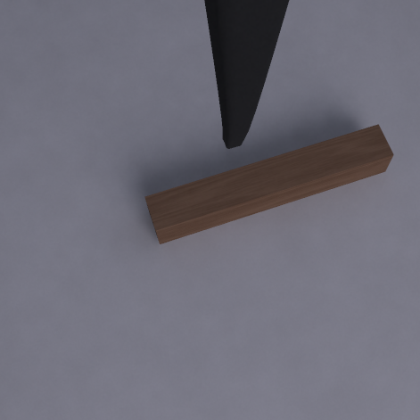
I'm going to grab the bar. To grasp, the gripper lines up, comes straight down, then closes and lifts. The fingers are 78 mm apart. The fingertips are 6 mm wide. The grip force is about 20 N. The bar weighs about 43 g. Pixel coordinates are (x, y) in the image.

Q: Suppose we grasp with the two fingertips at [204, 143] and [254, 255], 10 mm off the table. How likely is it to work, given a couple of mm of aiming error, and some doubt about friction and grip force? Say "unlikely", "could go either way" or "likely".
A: likely
